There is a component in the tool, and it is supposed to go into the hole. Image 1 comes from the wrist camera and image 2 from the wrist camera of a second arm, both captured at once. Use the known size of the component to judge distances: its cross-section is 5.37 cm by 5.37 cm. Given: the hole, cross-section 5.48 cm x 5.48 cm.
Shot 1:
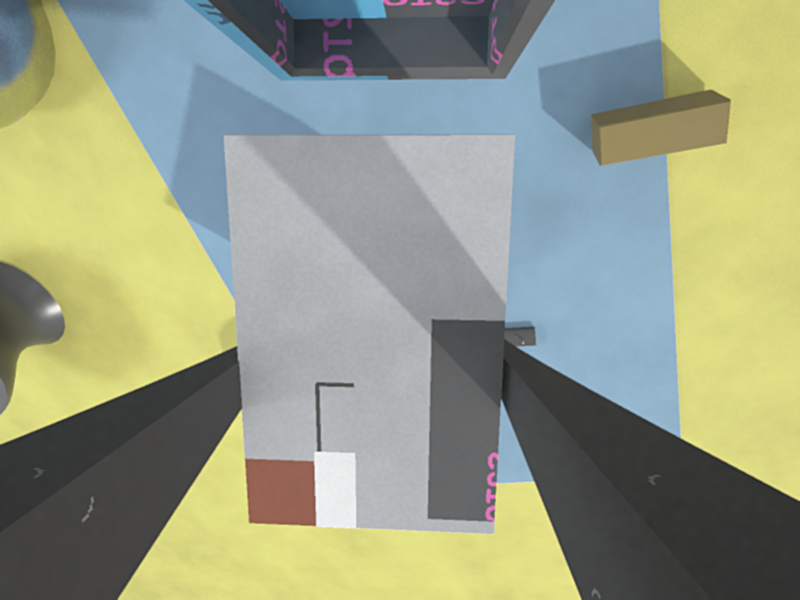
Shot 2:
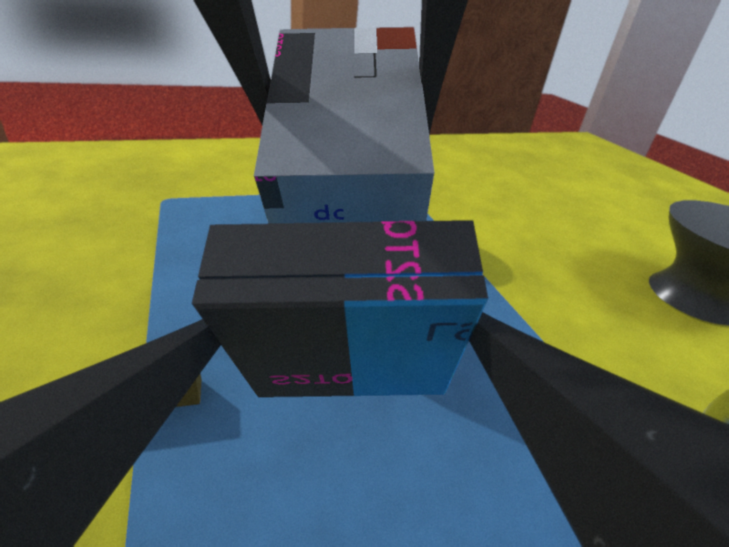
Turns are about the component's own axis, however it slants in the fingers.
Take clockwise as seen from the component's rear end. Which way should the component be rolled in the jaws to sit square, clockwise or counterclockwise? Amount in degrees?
clockwise, 3°
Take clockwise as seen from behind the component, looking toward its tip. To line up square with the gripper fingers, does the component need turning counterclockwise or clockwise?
clockwise
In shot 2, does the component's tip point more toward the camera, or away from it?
toward
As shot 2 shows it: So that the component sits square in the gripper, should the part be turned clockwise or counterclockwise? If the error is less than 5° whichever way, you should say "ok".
ok
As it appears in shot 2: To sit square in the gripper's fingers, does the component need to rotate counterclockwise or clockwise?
counterclockwise
